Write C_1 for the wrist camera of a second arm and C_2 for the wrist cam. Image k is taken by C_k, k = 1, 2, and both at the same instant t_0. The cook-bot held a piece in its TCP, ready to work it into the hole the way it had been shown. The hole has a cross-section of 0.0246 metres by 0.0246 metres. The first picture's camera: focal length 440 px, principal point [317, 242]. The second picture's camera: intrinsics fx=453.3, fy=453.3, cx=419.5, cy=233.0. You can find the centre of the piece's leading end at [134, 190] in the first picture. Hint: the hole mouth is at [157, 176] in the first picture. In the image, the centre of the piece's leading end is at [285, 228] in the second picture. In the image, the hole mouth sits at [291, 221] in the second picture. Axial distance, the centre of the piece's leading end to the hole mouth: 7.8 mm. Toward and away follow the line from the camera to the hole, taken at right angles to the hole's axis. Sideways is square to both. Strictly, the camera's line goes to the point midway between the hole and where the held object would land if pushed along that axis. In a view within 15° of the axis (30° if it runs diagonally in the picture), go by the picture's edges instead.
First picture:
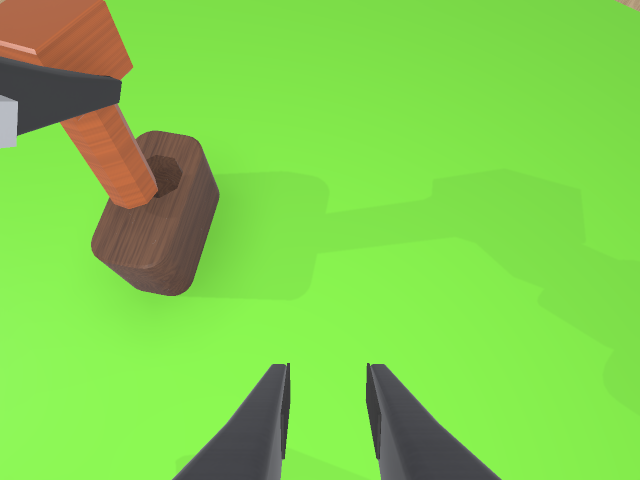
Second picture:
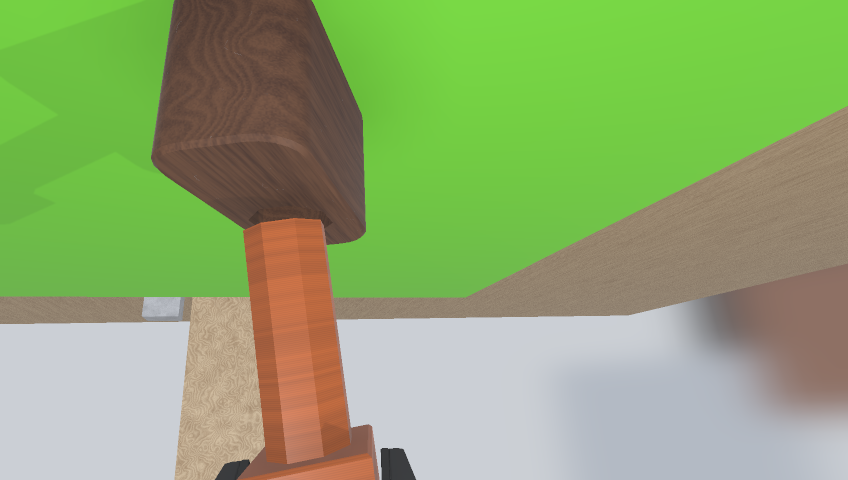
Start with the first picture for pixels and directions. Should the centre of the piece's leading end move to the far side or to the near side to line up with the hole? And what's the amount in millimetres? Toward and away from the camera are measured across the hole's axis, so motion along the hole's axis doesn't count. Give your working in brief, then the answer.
The first picture: tip at [134, 190], hole at [157, 176]
The second picture: tip at [285, 228], hole at [291, 221]
Let g be the gap along the axis, d the offset away from the first picture's camera, and s the offset to the right in the first picture
s ≈ -13.1 mm
In the first picture it looks -1.1 mm out along the axis: 0.59 g + 0.8 d + 0.04 s = -1.1
In the second picture it looks 2.0 mm out along the axis: 0.93 g + 0.12 d + 0.34 s = 2.0
Solving: g = 7.8 mm, d = -6.5 mm
So: Far side, 6.5 mm
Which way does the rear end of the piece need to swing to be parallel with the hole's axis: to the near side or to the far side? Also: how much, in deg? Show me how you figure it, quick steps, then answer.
If it were straight, the piece would be seen about 36° from end-on
It's seen about 46° from end-on
Its rear end leans 46 - 36 = 10° to the far side, so its tip points to the near side
So: Near side, 10°
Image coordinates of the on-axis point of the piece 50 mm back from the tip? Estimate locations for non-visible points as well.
[86, 108]
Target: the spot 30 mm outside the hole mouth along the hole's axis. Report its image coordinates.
[135, 141]
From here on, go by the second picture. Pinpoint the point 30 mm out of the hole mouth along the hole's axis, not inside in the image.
[288, 313]
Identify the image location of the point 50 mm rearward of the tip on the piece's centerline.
[306, 406]
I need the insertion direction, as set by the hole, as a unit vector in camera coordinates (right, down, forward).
[-0.07, -0.94, 0.33]
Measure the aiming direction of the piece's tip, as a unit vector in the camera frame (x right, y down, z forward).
[-0.17, -0.97, 0.17]
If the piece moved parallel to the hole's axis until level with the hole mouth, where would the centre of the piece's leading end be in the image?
[286, 203]
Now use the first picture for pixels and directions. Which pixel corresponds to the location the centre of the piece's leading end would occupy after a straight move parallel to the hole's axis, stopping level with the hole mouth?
[140, 198]
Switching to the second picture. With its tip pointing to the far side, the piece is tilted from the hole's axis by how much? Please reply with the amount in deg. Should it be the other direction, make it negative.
-8
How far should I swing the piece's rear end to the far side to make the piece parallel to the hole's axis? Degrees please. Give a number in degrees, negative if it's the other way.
-8
